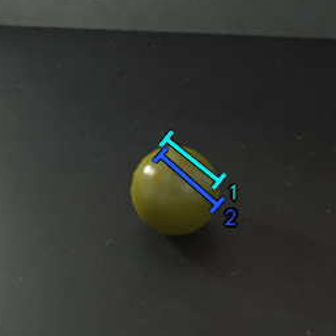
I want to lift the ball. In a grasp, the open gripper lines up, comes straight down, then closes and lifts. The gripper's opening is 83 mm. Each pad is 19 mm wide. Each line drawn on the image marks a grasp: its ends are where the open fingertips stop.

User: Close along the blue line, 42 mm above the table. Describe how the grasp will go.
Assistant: It's held firmly, and lifts cleanly.
